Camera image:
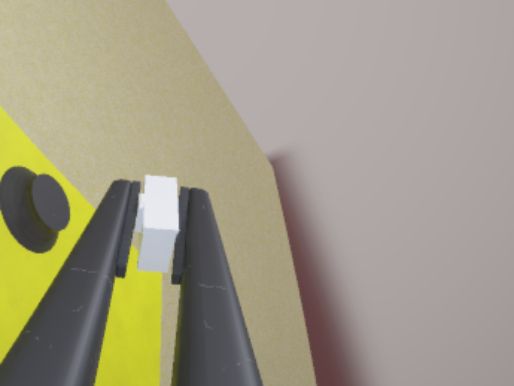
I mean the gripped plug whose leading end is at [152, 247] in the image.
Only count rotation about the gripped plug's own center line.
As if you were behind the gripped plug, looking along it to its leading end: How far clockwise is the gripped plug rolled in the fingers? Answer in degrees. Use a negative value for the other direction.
-5
